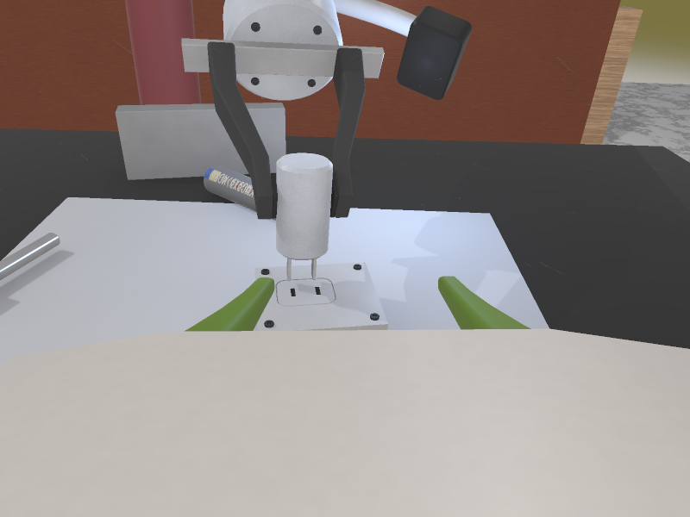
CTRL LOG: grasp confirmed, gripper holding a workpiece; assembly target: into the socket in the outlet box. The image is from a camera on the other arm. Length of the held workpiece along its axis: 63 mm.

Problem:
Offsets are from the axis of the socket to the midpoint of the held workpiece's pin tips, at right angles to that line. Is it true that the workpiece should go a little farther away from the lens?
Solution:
No

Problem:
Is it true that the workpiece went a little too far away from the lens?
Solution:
Yes

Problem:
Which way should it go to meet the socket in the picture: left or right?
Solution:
Right

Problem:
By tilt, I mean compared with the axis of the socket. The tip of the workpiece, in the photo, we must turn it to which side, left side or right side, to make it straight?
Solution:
right

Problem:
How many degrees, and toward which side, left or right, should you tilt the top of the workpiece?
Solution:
2 degrees, left

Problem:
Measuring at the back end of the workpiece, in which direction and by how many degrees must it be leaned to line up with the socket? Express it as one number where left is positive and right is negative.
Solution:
+2°
